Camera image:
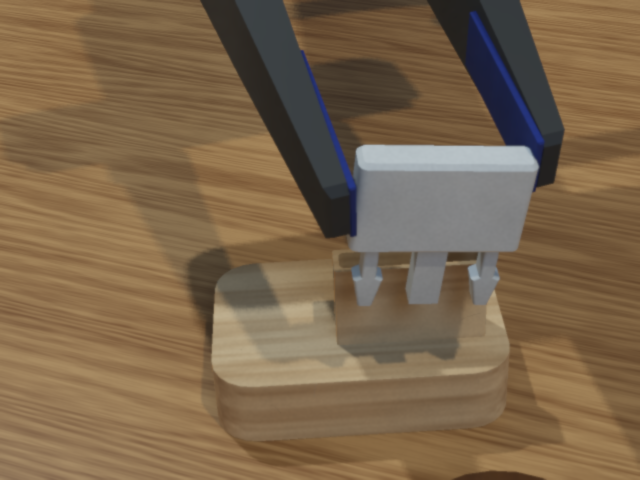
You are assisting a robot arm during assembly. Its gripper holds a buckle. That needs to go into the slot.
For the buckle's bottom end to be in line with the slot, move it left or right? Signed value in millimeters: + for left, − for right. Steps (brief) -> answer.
Leading end at [421, 297], slot at [409, 256]
Gap along the axis ≈ 3.0 mm
Pushed straight in, it lands at [421, 308]
Its miss has a component of 11.7 px right
Scale that way ≈ 4.41 px/mm
Offset = 11.7 / 4.41 = 2.7 mm
Answer: 2.7
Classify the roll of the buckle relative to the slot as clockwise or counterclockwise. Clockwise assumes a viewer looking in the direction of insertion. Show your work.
Across its leading end, its midline runs from [356, 298] to [485, 297]
Matched to the slot, that would run from [355, 295] to [485, 299]
So it's rolled about 3° counterclockwise
Answer: counterclockwise
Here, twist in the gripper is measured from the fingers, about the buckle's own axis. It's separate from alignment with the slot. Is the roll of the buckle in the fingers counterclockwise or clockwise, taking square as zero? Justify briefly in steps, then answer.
Across its leading end, its midline runs from [356, 298] to [485, 297]
Square in the fingers, that would run from [358, 306] to [482, 289]
So it's rolled about 10° clockwise
Answer: clockwise
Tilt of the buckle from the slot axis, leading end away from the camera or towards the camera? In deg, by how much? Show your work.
If it were straight, the buckle would be seen about 53° from end-on
It's seen about 46° from end-on
Its rear end leans 53 - 46 = 7° towards the camera, so its leading end points away from the camera
Answer: away, 7 deg
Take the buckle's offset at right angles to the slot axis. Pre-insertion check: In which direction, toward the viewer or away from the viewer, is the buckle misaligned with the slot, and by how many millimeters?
Toward the viewer, 19.7 mm
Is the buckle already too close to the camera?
Yes
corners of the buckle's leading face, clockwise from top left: [354, 290], [483, 289], [487, 304], [357, 305]
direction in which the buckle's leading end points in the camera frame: [-0.08, 0.74, 0.66]
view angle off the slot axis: 55 deg
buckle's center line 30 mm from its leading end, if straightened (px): [422, 181]
